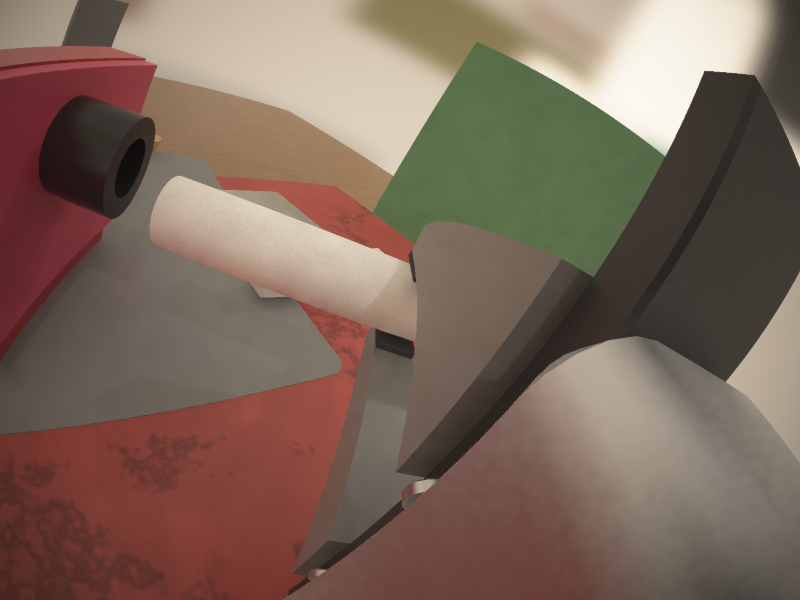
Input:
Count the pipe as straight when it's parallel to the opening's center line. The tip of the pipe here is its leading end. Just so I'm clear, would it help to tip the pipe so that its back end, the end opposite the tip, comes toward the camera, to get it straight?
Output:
No
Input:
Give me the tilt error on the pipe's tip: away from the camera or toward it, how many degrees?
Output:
Away from the camera, 11°
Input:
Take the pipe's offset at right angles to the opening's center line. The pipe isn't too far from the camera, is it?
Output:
No, it isn't.
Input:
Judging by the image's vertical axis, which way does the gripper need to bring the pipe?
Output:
Up
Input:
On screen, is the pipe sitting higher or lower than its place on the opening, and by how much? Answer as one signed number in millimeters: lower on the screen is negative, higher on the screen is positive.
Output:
-7.3 mm
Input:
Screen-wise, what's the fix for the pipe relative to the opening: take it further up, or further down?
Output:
Take it further up on the screen.
